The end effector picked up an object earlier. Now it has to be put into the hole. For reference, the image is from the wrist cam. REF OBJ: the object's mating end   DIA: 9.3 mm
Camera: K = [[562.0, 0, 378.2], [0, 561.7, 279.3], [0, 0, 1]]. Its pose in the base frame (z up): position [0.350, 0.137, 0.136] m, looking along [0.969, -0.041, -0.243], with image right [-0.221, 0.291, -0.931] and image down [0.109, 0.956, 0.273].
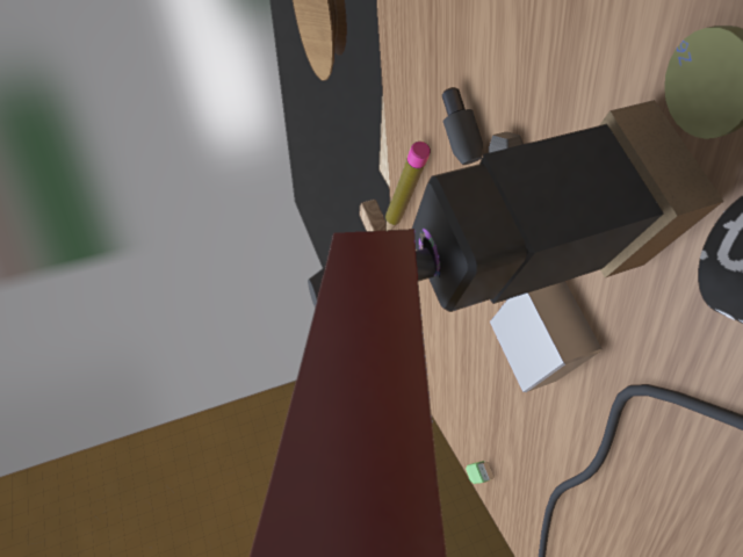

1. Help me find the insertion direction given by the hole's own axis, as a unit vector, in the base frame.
[0.00, 0.00, -1.00]
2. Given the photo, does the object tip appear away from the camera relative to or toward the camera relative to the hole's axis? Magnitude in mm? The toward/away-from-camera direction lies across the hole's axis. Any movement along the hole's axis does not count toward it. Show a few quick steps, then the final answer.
Tip at x=432, y=261, hole at x=428, y=252
Gap along the axis ≈ 0.2 mm
Pushed straight in, it lands at x=433, y=261
Its miss has a component of 1.5 px toward the camera
Scale that way ≈ 1.11 px/mm
Offset = 1.5 / 1.11 = 1.4 mm
=> toward, 1.4 mm
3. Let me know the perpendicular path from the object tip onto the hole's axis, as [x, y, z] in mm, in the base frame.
[1.2, -3.1, 0.0]
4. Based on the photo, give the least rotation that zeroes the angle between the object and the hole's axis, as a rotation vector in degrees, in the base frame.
[0, 0, 0]
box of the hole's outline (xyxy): [422, 236, 435, 267]
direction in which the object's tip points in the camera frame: [0.93, -0.27, 0.24]
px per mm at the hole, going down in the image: 3.2
